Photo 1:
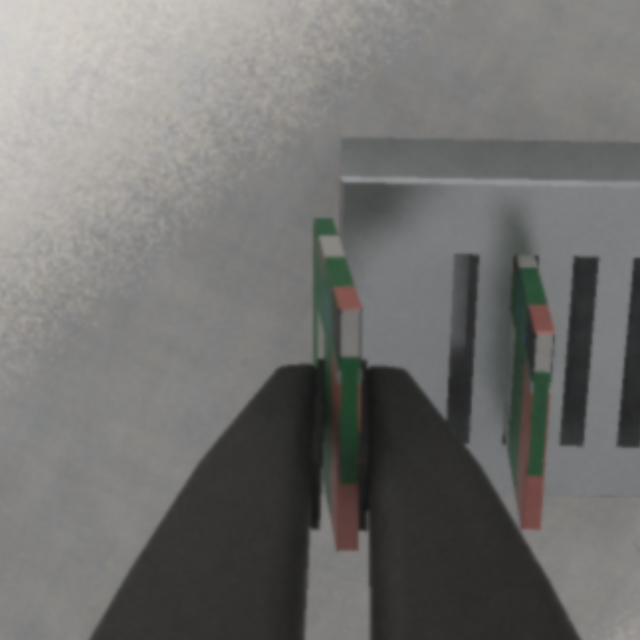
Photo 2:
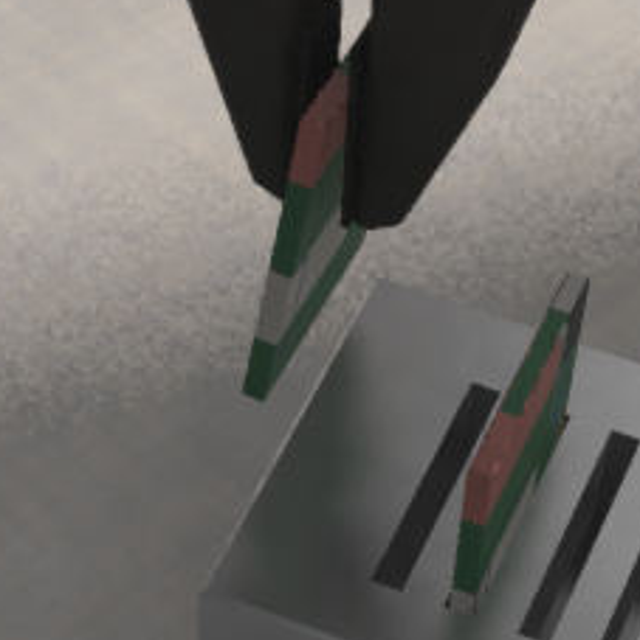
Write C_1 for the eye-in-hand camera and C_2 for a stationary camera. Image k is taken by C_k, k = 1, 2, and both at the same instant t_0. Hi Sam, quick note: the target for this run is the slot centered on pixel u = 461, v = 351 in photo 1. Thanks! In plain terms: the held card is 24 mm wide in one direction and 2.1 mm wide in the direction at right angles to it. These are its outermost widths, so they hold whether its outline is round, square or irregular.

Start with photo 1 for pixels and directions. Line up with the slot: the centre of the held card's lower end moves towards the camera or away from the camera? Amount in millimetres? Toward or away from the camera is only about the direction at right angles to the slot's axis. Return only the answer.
8 mm away

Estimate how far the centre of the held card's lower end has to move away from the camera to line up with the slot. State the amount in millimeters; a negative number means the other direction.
8

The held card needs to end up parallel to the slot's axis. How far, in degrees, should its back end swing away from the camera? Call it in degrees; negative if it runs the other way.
7

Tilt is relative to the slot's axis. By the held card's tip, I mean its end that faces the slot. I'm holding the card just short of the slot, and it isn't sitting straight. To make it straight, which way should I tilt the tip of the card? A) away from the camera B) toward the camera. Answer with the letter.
B

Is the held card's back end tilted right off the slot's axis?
Yes

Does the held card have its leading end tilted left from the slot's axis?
Yes

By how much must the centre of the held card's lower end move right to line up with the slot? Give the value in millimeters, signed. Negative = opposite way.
16

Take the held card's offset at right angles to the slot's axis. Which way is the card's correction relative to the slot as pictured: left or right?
Right
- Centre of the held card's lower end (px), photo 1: (322, 321)
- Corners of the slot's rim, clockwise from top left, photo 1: (454, 253), (479, 254), (469, 443), (445, 443)
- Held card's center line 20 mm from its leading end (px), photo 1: (337, 385)
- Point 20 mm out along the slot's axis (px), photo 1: (473, 436)
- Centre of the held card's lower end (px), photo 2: (304, 317)
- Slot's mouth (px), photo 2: (437, 483)
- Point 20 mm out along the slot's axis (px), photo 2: (454, 339)
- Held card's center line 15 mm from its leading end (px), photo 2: (332, 194)
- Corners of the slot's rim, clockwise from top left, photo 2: (471, 381), (501, 392), (401, 591), (370, 580)
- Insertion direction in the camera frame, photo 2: [-0.01, 0.59, 0.80]
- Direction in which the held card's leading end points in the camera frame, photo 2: [-0.15, 0.64, 0.75]
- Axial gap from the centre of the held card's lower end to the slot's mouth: 8 mm
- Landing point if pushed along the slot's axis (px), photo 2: (301, 370)
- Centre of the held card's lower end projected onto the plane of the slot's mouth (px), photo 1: (323, 293)
